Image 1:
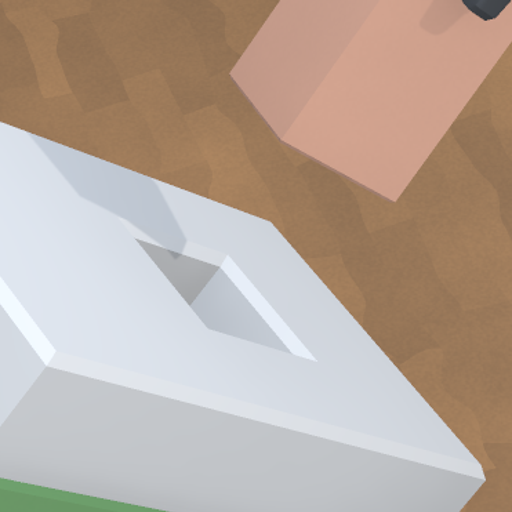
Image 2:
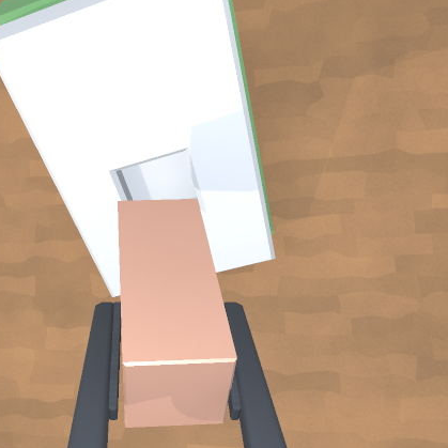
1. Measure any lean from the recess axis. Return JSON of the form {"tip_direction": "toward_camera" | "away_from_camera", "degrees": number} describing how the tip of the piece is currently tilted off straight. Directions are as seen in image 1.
{"tip_direction": "toward_camera", "degrees": 2}

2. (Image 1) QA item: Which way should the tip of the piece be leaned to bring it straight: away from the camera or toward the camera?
The tip should be leaned 2° away from the camera.

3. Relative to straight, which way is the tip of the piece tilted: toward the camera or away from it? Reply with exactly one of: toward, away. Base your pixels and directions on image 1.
toward

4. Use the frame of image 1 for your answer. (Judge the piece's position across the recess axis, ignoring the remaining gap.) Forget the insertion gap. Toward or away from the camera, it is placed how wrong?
Too much toward the camera

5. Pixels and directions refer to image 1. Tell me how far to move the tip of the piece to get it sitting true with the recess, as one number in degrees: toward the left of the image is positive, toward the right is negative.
2°

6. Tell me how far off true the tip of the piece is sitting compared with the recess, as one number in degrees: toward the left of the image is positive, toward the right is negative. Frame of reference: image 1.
-2°

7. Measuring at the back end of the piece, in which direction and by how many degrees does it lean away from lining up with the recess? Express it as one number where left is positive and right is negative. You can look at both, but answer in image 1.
+2°

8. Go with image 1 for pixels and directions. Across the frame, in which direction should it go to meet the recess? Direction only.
right

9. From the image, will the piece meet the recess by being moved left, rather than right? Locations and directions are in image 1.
No
